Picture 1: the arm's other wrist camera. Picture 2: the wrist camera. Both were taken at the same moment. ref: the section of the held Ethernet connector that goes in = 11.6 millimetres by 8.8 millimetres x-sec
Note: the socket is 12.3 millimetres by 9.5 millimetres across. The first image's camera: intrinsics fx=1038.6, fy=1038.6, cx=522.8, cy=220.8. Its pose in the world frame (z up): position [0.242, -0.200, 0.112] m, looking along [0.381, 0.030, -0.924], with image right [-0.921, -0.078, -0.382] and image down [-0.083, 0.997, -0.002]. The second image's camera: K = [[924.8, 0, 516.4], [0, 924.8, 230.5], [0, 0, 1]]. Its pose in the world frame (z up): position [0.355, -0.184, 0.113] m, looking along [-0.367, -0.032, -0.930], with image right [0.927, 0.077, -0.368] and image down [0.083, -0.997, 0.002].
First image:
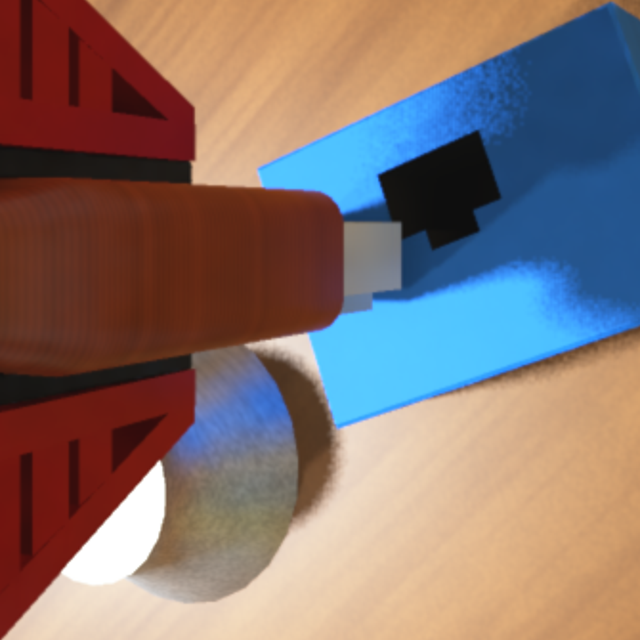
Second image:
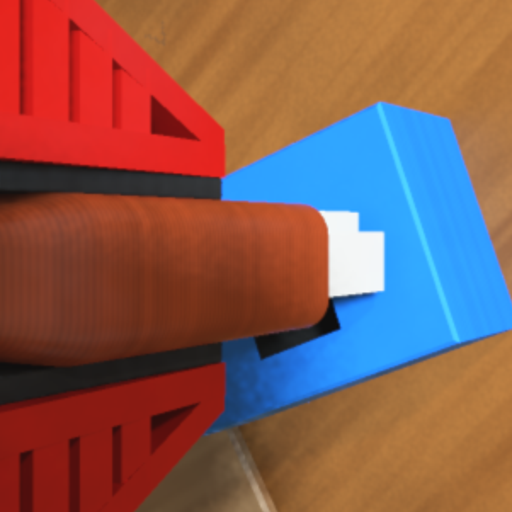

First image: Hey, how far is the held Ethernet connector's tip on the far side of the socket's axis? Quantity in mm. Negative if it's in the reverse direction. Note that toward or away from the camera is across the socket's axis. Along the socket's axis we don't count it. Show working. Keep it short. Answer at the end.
The first image: leading end at (352, 254), socket at (437, 186)
The second image: leading end at (340, 260), socket at (291, 316)
Let g be the gap along the axis, d the offset away from the first image's camera, and s the offset downward in the first image
s ≈ 6.9 mm
In the first image it looks 8.2 mm out along the axis: 0.46 g + 0.89 d - 0.06 s = 8.2
In the second image it looks -6.3 mm out along the axis: 0.58 g - 0.8 d - 0.13 s = -6.3
Solving: g = 2.4 mm, d = 8.5 mm
Answer: 8.5
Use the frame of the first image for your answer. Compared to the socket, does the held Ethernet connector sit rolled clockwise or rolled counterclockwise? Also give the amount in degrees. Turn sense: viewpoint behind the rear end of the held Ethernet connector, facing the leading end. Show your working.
Across its leading end, its midline runs from (352, 211) to (352, 298)
Matched to the socket, that would run from (339, 214) to (365, 295)
So it's rolled about 20° clockwise
Answer: Clockwise, 20°
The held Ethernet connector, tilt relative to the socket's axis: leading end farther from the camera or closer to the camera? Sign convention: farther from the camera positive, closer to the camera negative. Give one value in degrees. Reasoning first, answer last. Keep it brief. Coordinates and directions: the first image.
Leading end at (352, 254)
30 mm back along its center line: (139, 266)
If it were straight, that would be at (136, 265)
The difference has a component of 2.4 px closer to the camera
At about 10.49 px/mm, that's 2.4 / 10.49 = 0.2 mm
Its rear end leans asin(0.2 / 30) = 0° that way
Answer: 0
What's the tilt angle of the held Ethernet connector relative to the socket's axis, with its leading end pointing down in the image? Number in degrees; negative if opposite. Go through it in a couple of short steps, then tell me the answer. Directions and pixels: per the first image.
Leading end at (352, 254)
30 mm back along its center line: (139, 266)
If it were straight, that would be at (136, 265)
The difference has a component of 0.8 px down in the image
At about 13.41 px/mm, that's 0.8 / 13.41 = 0.1 mm
Its rear end leans asin(0.1 / 30) = 0° that way
Answer: 0
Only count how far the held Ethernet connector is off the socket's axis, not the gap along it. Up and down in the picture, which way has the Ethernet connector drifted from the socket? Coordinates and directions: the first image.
Down
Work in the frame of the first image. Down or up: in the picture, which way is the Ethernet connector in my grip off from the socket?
down
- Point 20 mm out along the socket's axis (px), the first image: (326, 178)
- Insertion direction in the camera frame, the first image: [0.38, 0.00, 0.92]
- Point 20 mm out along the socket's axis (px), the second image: (173, 333)
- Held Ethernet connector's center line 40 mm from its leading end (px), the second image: (45, 276)
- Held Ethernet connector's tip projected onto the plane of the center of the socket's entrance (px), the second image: (351, 259)
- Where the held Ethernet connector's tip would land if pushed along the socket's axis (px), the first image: (364, 254)
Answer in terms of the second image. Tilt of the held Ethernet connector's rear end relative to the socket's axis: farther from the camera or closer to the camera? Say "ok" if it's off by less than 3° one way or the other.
ok
